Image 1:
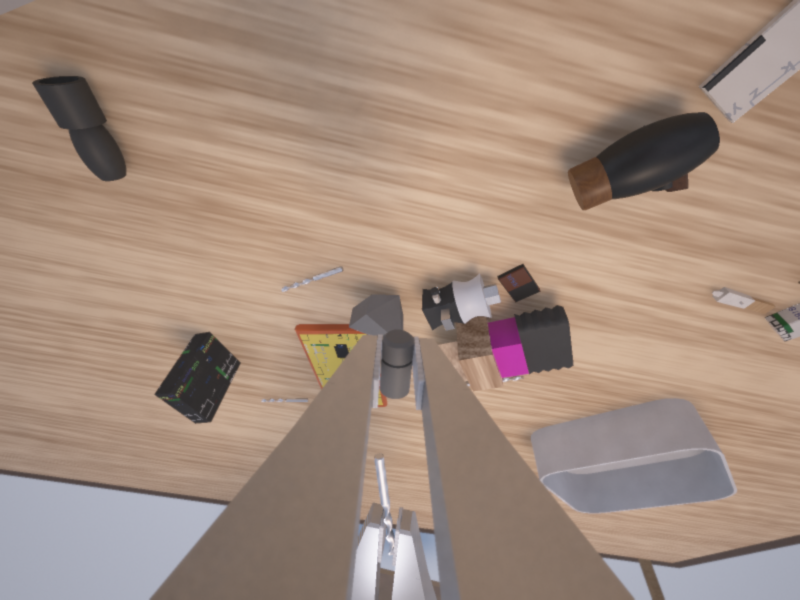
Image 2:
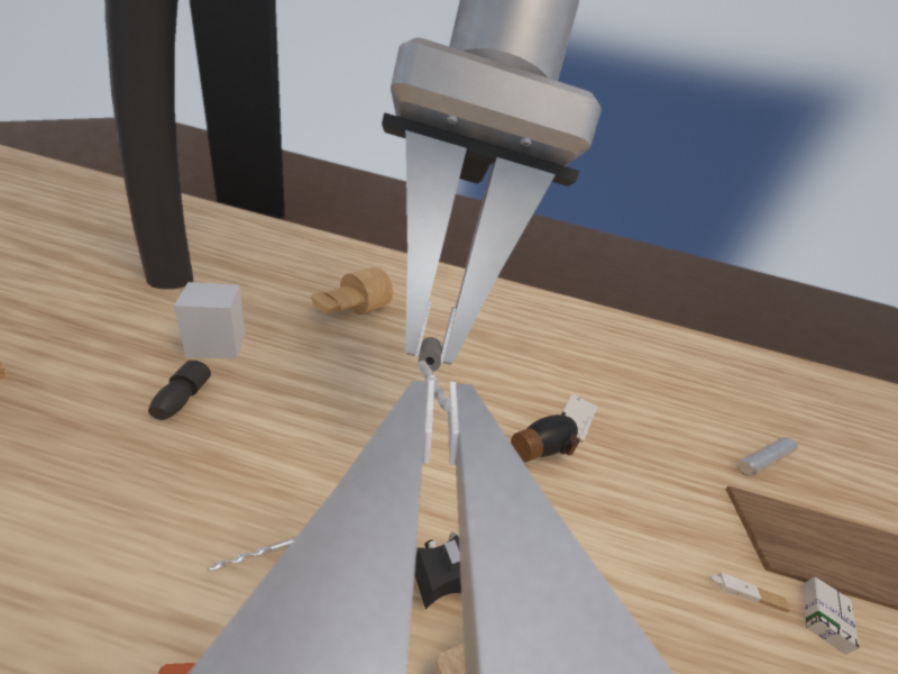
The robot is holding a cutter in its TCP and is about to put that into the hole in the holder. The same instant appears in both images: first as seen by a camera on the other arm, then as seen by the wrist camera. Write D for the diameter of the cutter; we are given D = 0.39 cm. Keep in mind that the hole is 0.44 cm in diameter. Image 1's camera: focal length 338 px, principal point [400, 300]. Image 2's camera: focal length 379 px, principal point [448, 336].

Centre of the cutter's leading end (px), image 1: [378, 456]
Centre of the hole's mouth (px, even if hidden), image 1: [394, 388]
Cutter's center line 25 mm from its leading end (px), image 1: [385, 504]
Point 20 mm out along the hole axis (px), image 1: [391, 425]
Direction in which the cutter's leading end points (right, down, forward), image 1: [-0.09, -0.95, -0.29]
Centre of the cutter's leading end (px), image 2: [421, 364]
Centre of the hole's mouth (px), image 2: [429, 361]
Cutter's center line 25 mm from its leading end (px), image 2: [432, 381]
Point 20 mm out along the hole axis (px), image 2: [428, 377]
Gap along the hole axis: 28.3 mm
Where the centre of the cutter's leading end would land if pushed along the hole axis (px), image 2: [424, 344]
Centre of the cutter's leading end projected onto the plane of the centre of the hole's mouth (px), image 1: [381, 403]

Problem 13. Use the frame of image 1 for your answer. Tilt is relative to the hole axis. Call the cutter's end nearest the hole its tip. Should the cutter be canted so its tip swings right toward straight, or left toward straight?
Right

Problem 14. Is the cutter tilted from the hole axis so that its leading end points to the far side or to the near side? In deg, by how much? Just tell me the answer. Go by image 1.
Far side, 10 degrees

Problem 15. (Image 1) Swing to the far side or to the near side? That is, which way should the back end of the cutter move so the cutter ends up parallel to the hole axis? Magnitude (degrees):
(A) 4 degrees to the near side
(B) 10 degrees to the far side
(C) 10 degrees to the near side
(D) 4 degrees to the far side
B

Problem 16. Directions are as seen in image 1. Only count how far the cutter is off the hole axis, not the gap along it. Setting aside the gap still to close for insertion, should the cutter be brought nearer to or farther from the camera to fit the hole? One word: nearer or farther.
farther

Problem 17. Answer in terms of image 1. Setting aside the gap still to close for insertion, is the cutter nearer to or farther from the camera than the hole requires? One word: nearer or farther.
nearer

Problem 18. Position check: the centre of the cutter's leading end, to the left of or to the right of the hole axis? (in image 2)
Left
